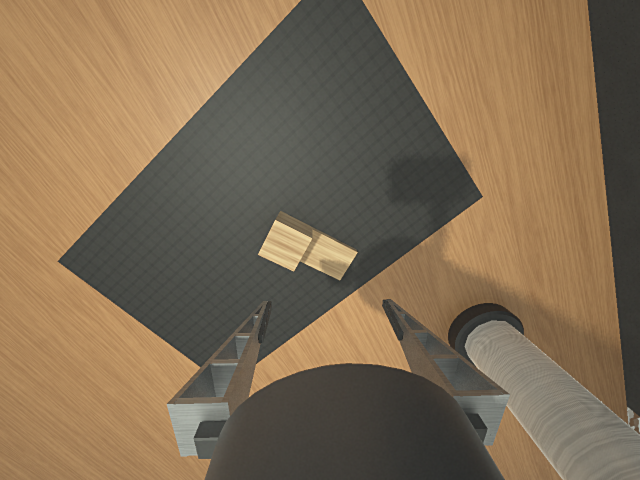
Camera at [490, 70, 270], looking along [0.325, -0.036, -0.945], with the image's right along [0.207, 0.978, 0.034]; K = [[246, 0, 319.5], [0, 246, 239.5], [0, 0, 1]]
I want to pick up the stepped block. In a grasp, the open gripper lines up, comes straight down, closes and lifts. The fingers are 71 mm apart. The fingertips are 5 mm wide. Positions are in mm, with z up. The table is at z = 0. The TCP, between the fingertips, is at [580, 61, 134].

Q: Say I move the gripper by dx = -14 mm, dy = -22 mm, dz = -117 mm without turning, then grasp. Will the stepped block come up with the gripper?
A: Yes

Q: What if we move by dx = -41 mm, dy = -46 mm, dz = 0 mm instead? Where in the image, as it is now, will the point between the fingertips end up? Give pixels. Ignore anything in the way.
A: [237, 261]

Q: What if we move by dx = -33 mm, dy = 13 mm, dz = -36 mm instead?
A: [333, 234]

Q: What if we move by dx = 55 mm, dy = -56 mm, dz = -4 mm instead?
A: [267, 378]

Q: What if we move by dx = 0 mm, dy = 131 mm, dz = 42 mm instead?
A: [609, 299]
